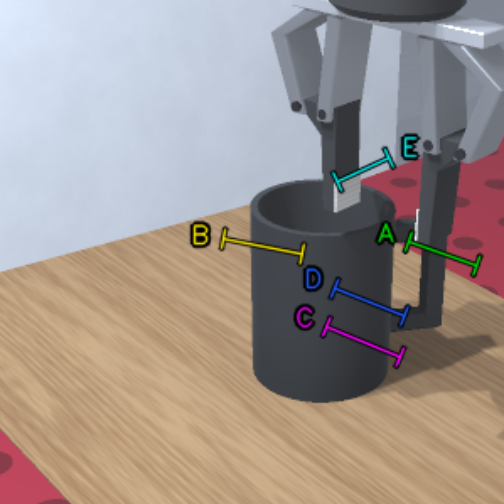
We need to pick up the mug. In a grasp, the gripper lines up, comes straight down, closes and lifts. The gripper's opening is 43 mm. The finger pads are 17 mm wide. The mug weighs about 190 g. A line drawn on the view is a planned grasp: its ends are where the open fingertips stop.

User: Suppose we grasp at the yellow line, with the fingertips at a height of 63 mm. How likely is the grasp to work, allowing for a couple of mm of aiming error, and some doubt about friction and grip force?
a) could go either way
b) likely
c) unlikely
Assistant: b
